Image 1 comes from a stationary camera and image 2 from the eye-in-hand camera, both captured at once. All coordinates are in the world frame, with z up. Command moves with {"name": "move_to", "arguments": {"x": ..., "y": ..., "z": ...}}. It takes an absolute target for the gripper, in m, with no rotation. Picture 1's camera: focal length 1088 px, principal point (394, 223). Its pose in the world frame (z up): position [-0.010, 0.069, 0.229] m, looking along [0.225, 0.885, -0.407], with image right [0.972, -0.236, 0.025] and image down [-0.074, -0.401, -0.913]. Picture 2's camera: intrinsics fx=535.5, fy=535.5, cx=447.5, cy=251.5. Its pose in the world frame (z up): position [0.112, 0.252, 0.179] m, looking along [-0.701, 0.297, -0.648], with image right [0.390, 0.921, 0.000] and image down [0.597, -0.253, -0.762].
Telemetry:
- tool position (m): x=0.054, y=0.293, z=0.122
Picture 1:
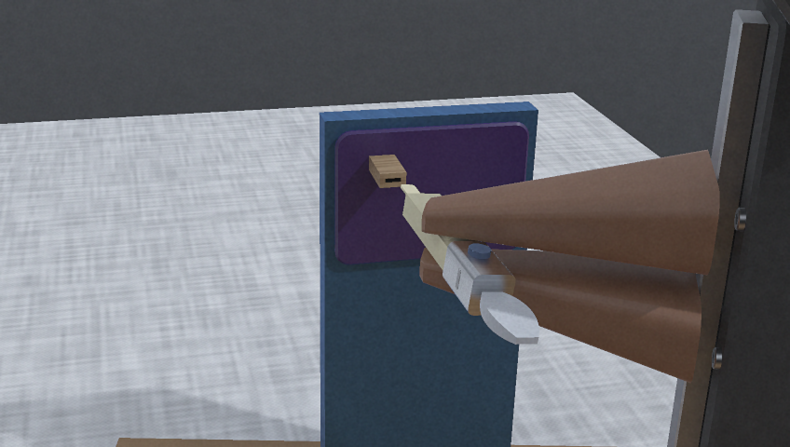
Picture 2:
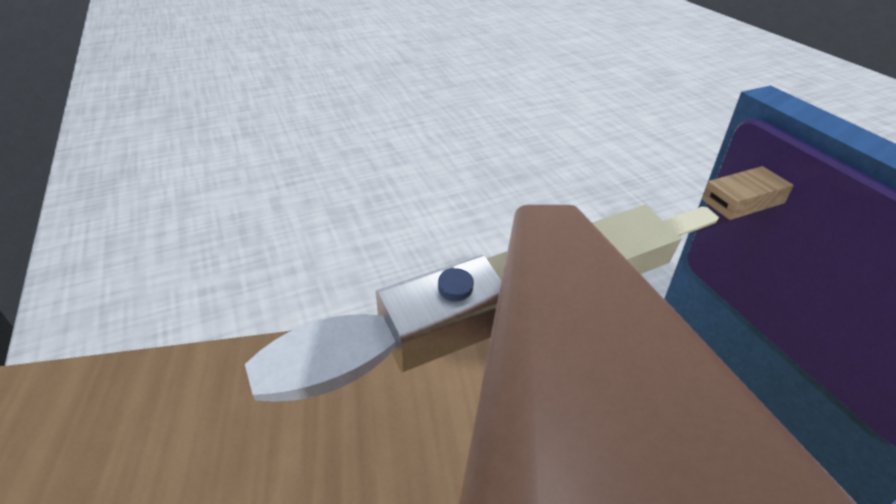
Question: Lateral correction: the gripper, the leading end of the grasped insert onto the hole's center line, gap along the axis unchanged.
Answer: {"name": "move_to", "arguments": {"x": 0.051, "y": 0.293, "z": 0.122}}

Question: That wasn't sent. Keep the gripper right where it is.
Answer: {"name": "move_to", "arguments": {"x": 0.054, "y": 0.293, "z": 0.122}}
